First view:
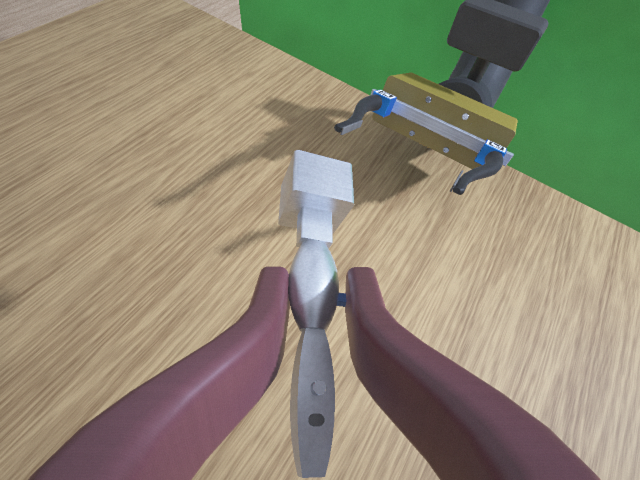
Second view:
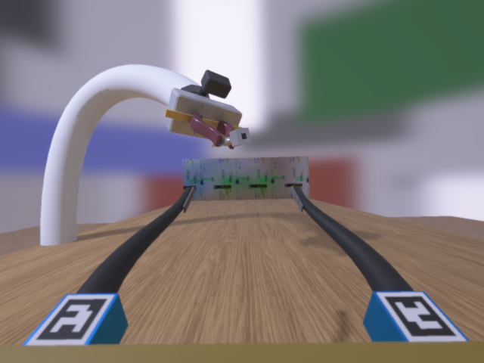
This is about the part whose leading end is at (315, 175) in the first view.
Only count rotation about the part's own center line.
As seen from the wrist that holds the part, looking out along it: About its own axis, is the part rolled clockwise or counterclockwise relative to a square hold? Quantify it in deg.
Clockwise, 18.8°

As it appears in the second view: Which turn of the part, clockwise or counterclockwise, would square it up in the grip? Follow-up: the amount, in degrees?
Clockwise, 18.8°

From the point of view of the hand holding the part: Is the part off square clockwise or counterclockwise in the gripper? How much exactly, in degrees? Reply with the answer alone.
Clockwise, 18.8°

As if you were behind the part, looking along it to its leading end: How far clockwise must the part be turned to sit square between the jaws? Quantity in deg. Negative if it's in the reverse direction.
-18.8
